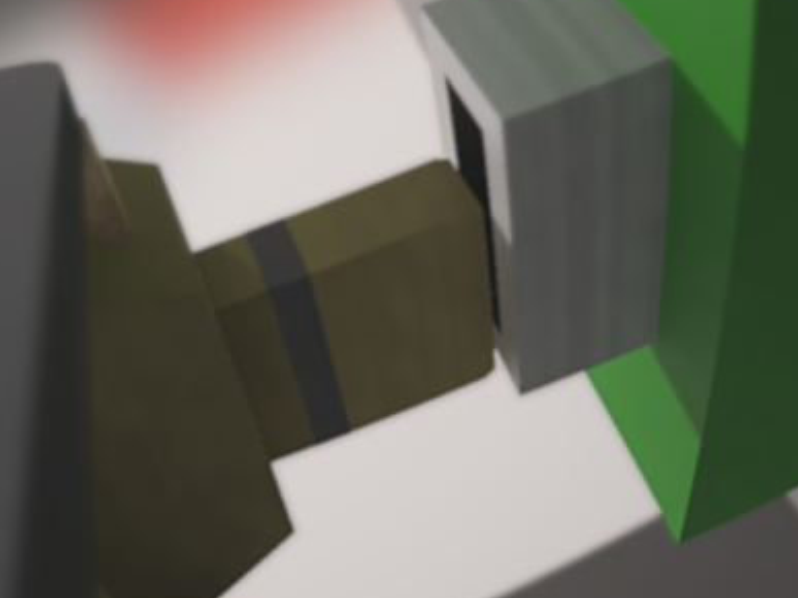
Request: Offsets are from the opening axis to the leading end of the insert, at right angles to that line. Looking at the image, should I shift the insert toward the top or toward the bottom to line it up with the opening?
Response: Shift it toward the top of the image.
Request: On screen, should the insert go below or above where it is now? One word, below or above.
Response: above
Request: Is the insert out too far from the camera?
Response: Yes
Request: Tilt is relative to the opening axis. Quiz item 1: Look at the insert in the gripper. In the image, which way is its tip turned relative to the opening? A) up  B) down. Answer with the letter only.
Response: A
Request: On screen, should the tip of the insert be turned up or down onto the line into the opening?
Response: down
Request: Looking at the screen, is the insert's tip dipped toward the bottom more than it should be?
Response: No
